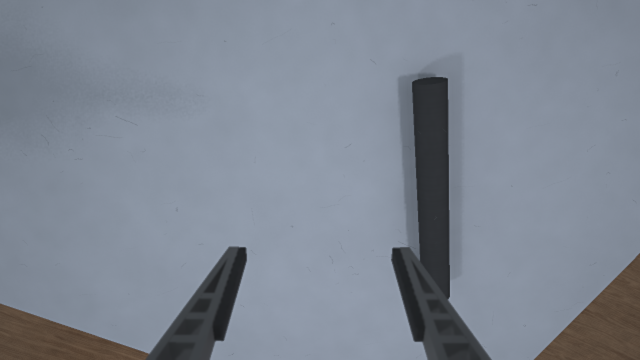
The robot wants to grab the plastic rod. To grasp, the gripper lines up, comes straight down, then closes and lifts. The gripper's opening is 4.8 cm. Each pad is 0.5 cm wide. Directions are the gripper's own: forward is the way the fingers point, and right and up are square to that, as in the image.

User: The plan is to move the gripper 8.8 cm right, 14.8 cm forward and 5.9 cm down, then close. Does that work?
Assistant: No

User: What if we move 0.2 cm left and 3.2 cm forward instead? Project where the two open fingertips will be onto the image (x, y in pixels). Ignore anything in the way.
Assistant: (254, 207) and (372, 207)

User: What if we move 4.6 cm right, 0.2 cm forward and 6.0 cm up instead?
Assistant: (398, 64) and (573, 65)

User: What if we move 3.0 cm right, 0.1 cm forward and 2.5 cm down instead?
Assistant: (335, 309) and (468, 309)
